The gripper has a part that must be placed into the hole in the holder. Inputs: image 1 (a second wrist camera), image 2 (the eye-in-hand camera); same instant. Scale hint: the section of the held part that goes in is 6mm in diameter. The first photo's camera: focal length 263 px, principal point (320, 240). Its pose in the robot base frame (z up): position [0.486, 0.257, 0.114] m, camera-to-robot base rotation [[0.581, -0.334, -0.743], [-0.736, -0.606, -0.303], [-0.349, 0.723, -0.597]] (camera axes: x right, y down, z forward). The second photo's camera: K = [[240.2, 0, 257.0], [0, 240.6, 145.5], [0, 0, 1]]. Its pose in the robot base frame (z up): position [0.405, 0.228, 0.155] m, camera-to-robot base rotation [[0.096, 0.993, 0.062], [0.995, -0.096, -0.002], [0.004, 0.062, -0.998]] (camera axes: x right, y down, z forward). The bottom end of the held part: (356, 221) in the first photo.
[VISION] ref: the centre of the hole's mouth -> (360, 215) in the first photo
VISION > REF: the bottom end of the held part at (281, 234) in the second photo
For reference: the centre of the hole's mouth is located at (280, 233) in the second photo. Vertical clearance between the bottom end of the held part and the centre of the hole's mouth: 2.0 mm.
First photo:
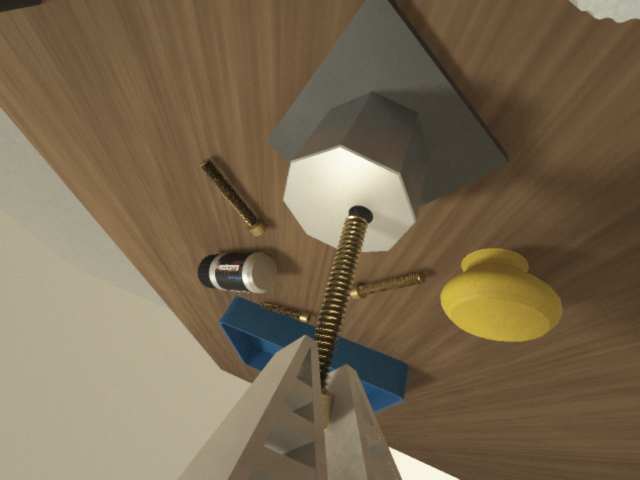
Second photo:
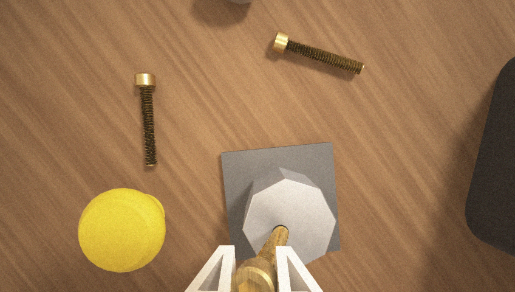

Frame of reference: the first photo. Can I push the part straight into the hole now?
No. Swing the part's back end 6° to the left and 15° toward the viewer, pivoting on its tip. Then push it straight in.
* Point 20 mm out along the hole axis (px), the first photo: (336, 278)
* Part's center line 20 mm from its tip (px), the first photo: (336, 297)
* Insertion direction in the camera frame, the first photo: [0.35, -0.72, 0.60]
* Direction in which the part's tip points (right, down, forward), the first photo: [0.28, -0.88, 0.38]
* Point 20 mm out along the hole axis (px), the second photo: (287, 262)
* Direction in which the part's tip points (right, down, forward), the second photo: [0.23, 0.10, 0.97]
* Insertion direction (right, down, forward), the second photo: [0.00, -0.06, 1.00]
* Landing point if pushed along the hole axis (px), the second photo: (280, 231)
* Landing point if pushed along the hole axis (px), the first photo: (358, 216)
